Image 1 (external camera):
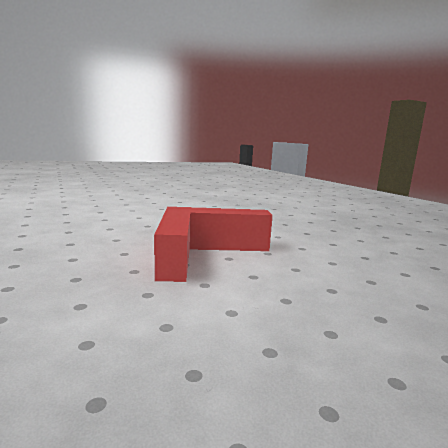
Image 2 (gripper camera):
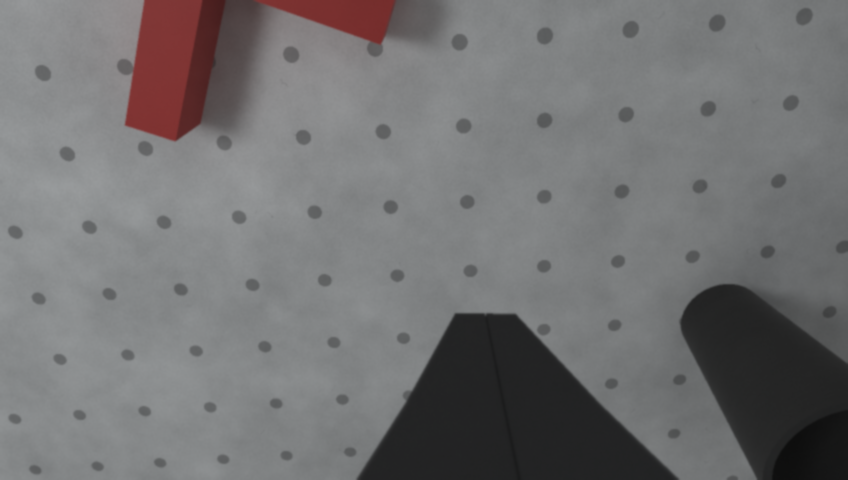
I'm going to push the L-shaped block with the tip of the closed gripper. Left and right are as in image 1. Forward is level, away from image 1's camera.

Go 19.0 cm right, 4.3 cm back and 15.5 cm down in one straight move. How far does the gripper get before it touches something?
About 18.7 cm
